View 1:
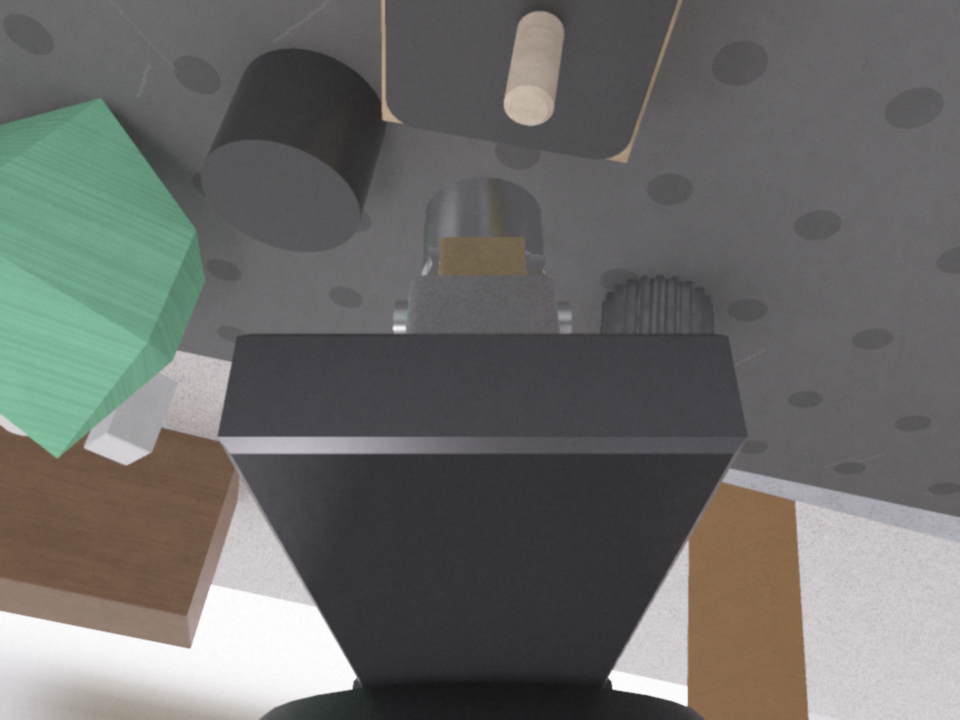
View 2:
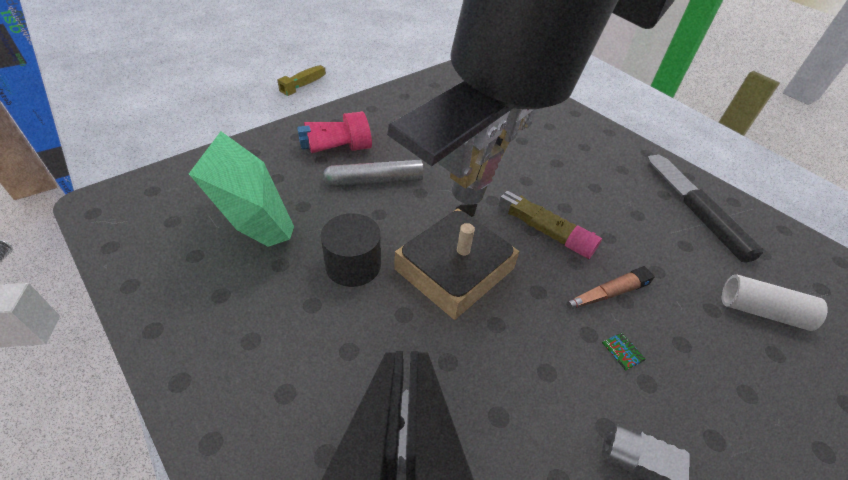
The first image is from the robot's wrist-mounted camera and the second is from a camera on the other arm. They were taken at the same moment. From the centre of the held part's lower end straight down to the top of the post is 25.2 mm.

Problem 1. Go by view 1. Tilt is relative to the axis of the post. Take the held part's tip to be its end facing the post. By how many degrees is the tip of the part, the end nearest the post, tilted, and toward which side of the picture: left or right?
7.9° to the left
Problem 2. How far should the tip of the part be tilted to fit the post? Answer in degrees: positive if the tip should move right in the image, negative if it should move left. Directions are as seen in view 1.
+7.9°
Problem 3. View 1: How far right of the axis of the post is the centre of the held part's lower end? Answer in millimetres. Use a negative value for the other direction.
-4.2
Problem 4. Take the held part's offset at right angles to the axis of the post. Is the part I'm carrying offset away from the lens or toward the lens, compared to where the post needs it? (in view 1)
It's offset away from the lens.
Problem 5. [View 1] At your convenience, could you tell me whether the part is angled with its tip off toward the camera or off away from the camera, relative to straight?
Away
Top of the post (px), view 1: [528, 109]
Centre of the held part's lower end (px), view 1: [483, 218]
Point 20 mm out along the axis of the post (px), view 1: [514, 195]
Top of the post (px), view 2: [467, 227]
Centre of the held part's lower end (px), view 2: [467, 192]
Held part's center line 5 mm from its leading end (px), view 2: [469, 186]
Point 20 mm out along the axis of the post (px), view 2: [472, 202]
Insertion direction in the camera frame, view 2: [-0.06, 0.68, 0.73]
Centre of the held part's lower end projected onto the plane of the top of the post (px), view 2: [461, 224]
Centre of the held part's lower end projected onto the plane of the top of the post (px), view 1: [503, 108]
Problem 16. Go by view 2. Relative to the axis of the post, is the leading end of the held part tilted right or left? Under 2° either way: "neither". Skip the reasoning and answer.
Left
